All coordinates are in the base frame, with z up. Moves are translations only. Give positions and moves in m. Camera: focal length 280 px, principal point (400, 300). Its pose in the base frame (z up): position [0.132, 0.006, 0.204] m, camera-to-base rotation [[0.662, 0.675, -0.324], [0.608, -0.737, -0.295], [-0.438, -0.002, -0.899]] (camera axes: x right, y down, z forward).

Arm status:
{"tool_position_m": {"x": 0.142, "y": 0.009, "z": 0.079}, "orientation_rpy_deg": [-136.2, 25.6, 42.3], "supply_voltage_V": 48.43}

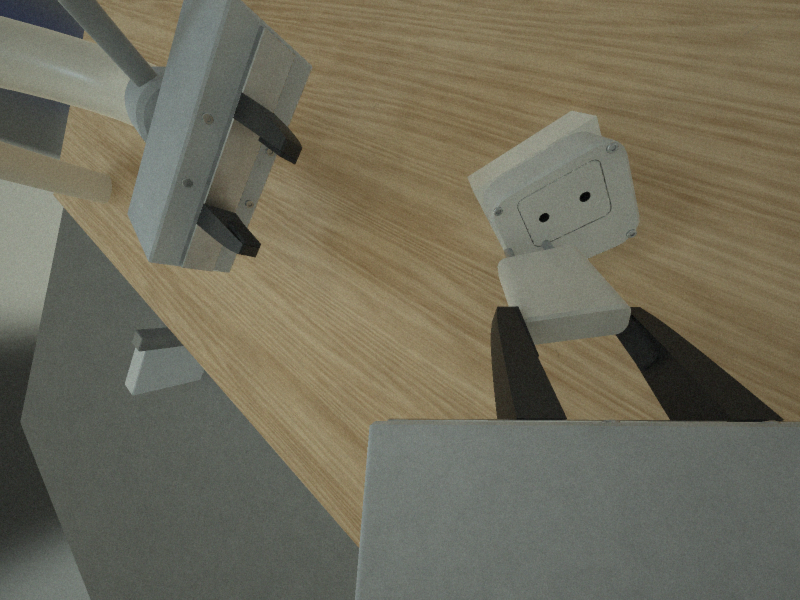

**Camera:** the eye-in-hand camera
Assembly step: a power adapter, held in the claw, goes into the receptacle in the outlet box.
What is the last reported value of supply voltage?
48.43 V
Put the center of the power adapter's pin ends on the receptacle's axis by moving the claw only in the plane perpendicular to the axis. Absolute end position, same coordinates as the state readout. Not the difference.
{"x": 0.143, "y": 0.033, "z": 0.086}
